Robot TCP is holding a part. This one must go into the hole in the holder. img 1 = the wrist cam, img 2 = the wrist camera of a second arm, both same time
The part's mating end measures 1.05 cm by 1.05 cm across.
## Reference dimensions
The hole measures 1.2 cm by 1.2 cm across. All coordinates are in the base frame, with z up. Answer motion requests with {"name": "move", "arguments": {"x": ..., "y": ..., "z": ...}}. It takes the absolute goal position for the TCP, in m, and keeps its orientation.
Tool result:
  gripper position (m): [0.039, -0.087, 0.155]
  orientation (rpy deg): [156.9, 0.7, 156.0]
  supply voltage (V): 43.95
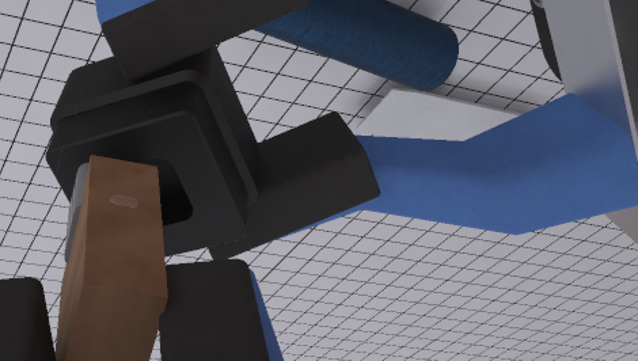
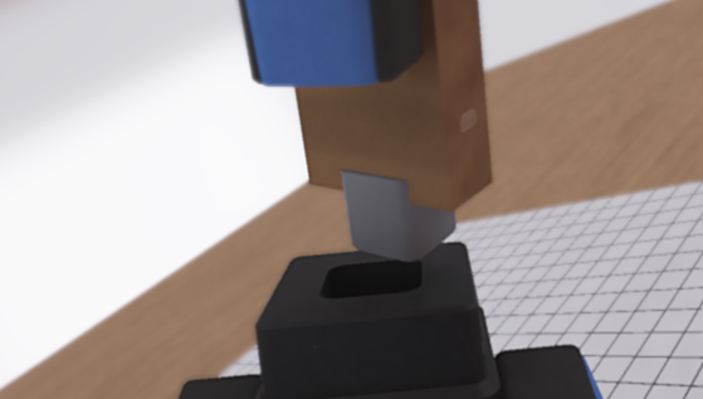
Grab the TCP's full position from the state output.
[0.039, -0.087, 0.155]
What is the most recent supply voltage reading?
43.95 V
